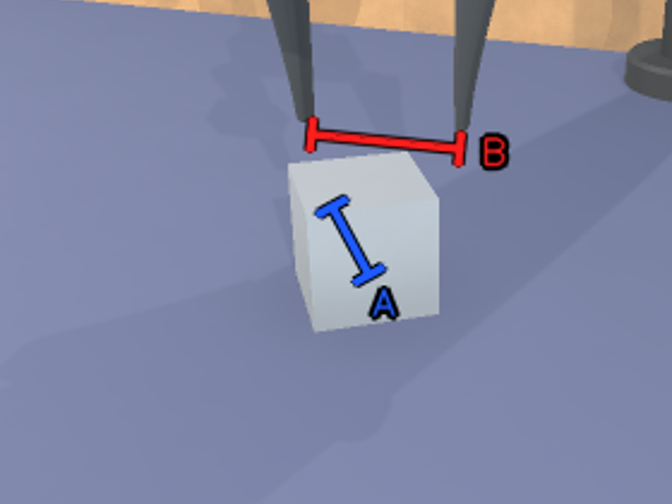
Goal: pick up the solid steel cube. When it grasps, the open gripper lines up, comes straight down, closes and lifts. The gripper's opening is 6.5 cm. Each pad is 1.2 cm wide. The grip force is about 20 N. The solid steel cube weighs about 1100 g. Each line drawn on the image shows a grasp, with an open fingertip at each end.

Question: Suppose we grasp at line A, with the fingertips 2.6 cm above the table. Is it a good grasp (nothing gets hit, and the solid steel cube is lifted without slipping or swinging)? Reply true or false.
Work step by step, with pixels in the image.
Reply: Open fingertips: (332, 206) and (368, 275)
Way in: clear.
The fingers overlap it by 2.5 cm from their tips.
Width at the pads: 5.1 cm
Once gripped, the pads press on it head-on.
Weight: about 1100 g
Center of mass: (362, 238), 0.6 cm horizontally from the middle of where it's gripped
The pads can hold that.
Answer: true
